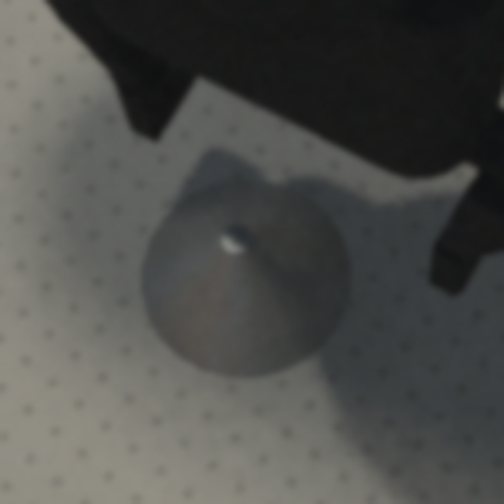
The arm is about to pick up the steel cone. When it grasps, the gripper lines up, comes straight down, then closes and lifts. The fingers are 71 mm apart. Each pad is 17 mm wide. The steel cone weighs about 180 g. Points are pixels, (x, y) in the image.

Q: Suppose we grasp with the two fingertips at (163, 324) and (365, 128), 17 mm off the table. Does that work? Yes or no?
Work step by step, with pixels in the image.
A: Way in: clear.
The fingers overlap it by 10 mm from their tips.
They meet a corner or a slope.
That's too steep for friction to hold.
Answer: No
